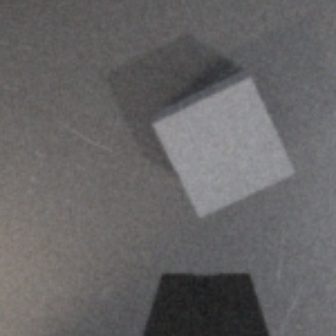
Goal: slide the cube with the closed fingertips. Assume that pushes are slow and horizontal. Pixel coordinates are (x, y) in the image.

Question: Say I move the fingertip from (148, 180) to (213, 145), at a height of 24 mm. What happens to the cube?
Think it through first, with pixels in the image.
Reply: In the image, it goes mostly right.
The center of mass is at (223, 139).
The push's line passes through the center of mass.
Pushing right, through the center of mass, slides it with almost no turn.
Answer: It slides along with almost no turn.
